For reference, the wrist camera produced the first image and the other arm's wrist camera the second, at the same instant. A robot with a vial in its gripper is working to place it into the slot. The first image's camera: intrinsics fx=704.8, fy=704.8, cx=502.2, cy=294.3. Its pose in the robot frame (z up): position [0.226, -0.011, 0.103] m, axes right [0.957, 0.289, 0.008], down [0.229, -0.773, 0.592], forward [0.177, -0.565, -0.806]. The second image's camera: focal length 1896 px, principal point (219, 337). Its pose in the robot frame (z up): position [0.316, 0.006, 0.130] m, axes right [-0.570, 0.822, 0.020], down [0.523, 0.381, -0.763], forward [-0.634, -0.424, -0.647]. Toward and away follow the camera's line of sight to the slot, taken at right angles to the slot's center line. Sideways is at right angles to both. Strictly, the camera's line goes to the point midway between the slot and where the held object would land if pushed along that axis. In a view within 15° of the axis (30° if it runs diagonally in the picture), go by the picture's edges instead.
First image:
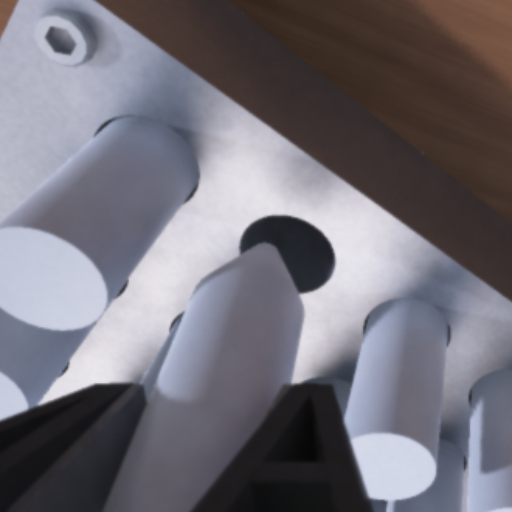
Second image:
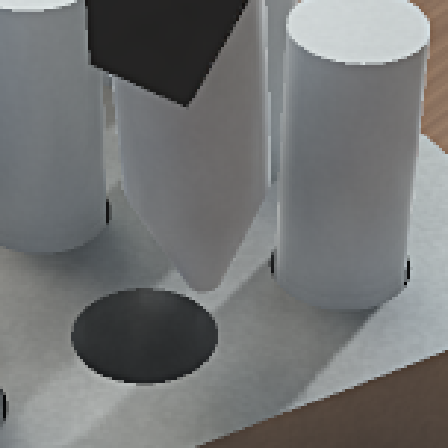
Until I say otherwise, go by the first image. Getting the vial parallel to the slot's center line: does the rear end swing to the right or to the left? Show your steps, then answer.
Tip at (266, 253)
30 mm back along its center line: (207, 447)
If it were straight, that would be at (176, 438)
The difference has a component of 32.0 px to the right
At about 11.87 px/mm, that's 32.0 / 11.87 = 2.7 mm
Its rear end leans asin(2.7 / 30) = 5° that way, so its tip points to the left
So: Left
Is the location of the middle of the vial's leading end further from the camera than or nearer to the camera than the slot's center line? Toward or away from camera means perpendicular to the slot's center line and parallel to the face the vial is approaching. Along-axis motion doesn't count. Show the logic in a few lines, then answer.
The first image: tip at (266, 253), slot at (287, 256)
The second image: tip at (204, 279), slot at (144, 334)
Let g be the gap along the axis, d the offset away from the first image's camera, and s the offset to the right in the first image
s ≈ -2.6 mm
In the first image it looks 0.7 mm out along the axis: 0.6 g + 0.8 d + 0.02 s = 0.7
In the second image it looks 5.0 mm across the axis (right is positive): -0.65 d - 0.76 s = 5.0
Solving: g = 7.5 mm, d = -4.7 mm
So: Nearer
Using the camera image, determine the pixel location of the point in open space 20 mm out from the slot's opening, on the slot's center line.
(245, 353)
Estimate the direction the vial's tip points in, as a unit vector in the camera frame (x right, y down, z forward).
[-0.09, -0.62, 0.78]
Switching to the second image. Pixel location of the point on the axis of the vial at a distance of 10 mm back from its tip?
(197, 187)
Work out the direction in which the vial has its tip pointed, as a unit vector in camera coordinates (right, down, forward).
[0.05, 0.72, 0.69]
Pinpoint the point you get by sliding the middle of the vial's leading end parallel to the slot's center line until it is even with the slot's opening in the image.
(202, 348)
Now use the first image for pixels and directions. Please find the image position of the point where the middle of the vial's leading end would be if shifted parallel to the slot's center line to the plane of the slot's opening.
(281, 221)
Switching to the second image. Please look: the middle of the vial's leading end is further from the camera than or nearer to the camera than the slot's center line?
Nearer
